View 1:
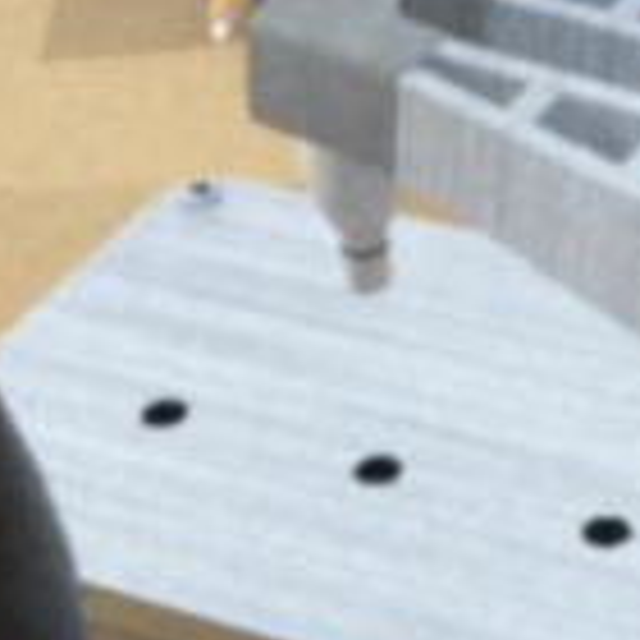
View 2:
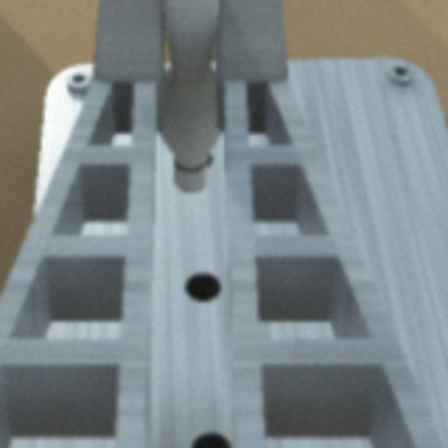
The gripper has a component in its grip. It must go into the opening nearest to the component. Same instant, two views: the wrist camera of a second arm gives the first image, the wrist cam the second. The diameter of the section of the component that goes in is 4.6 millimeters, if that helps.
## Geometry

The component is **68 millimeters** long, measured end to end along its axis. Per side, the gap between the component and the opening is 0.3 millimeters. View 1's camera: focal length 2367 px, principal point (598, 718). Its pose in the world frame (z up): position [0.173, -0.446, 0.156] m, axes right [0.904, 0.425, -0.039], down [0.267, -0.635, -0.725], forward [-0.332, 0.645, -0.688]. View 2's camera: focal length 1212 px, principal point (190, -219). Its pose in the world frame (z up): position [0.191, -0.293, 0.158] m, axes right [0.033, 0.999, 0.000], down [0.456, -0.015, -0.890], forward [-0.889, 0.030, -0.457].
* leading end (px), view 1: (369, 281)
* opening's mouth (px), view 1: (378, 470)
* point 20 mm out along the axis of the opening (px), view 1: (356, 301)
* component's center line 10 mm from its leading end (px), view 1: (357, 186)
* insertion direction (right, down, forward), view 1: [0.04, 0.72, 0.69]
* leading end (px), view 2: (190, 181)
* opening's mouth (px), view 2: (203, 287)
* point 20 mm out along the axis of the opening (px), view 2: (203, 186)
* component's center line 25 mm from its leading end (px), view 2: (190, 34)
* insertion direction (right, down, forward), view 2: [0.00, 0.89, 0.46]
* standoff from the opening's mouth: 24.0 mm
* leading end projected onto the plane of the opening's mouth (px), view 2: (190, 304)
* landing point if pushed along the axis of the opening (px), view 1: (394, 488)
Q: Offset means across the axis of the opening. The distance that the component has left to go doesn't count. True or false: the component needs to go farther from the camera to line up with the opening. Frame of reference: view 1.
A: True
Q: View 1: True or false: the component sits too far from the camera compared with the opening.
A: False
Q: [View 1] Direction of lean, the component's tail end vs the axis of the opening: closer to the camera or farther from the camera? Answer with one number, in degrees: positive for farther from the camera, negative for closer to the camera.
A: 0
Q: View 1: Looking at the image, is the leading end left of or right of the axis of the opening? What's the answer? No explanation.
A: right
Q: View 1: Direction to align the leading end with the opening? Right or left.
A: left
